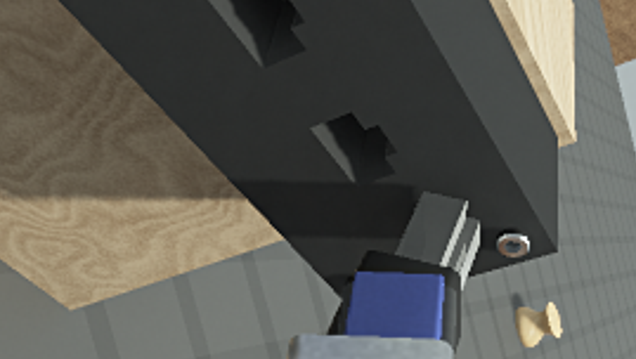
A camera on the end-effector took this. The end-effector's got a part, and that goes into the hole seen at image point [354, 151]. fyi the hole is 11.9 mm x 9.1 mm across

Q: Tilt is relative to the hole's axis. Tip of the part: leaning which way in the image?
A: Right
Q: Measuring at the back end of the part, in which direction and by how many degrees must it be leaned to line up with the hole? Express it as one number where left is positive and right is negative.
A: -13°
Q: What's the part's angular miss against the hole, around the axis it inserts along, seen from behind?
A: 27 degrees clockwise
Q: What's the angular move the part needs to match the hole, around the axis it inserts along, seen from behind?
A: 27 degrees counterclockwise
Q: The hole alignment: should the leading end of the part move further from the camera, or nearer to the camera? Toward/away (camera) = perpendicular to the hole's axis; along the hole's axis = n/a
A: Nearer
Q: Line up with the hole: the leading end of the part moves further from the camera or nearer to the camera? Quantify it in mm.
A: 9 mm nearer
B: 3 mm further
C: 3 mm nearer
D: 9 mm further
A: A
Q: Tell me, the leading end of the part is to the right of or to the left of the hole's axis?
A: Right
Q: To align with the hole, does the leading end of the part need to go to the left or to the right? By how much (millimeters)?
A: Left, 15 mm
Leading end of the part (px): (445, 223)
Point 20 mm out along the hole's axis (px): (334, 255)
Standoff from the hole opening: 2 mm
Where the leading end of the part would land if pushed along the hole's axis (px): (446, 212)
